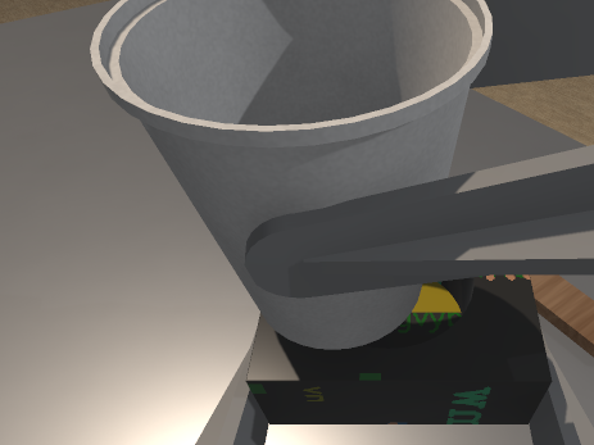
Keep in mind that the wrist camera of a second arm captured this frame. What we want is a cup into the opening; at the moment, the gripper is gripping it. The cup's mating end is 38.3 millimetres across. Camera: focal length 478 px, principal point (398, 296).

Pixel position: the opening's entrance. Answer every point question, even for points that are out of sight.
(389, 275)
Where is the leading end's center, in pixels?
(339, 278)
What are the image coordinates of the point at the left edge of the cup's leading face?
(255, 285)
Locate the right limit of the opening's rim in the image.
(472, 268)
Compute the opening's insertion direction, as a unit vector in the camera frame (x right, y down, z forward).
[0.00, 0.60, 0.80]
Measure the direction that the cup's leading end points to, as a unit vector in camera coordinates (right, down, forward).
[0.00, 0.60, 0.80]
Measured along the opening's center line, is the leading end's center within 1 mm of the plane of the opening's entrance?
no
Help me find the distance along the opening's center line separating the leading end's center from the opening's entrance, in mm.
8 mm
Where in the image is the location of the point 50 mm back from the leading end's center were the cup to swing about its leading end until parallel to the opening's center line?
(305, 65)
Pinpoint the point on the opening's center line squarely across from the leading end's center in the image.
(388, 253)
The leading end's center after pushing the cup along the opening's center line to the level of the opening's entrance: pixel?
(342, 299)
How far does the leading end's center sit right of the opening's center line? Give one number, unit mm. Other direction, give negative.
-12
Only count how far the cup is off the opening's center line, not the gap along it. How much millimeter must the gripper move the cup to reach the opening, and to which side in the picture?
12 mm to the right
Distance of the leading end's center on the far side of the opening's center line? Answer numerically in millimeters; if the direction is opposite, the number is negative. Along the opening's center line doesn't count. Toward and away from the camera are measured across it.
-6
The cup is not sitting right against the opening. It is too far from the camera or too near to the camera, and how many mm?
Too near to the camera, by 6 mm.
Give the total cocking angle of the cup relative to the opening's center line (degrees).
0°
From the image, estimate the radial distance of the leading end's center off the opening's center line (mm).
14 mm
